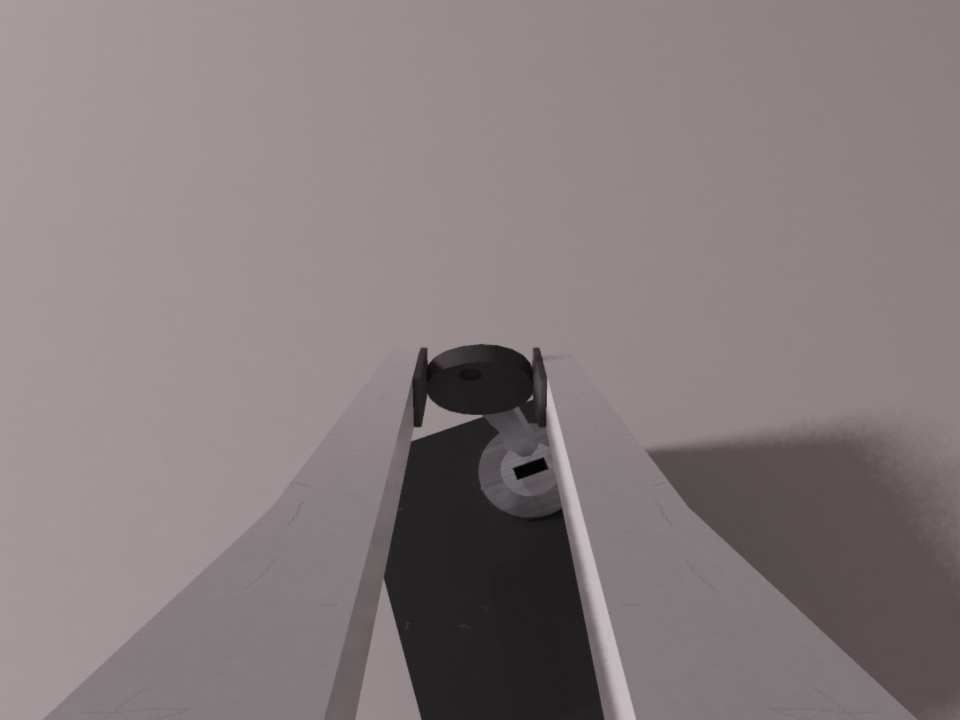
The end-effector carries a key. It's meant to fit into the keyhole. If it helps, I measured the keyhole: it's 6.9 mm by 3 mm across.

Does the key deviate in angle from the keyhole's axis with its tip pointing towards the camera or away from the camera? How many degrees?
3° away

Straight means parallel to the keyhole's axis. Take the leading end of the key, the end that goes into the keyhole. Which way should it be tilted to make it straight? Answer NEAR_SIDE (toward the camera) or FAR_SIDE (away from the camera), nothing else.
NEAR_SIDE

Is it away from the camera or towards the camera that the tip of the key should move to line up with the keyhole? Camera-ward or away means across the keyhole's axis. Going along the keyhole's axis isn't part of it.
Towards

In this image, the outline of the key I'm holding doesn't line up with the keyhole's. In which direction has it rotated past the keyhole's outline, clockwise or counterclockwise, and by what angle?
Clockwise, 18°.

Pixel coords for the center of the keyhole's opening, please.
[530, 468]

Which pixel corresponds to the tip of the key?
[525, 451]

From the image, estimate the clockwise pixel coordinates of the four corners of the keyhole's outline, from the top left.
[512, 468], [543, 457], [549, 469], [517, 480]

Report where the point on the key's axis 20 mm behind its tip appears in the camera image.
[497, 407]

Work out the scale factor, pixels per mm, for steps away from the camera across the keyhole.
4.4

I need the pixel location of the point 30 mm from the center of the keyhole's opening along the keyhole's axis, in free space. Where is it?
[520, 388]

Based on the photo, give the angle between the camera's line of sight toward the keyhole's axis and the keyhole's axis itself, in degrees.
28

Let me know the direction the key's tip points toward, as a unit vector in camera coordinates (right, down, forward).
[0.31, 0.49, 0.81]

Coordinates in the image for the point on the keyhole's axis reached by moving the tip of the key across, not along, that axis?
[529, 462]

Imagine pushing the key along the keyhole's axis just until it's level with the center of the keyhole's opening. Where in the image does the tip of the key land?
[526, 457]

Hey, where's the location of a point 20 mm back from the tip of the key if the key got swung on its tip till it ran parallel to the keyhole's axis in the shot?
[518, 398]
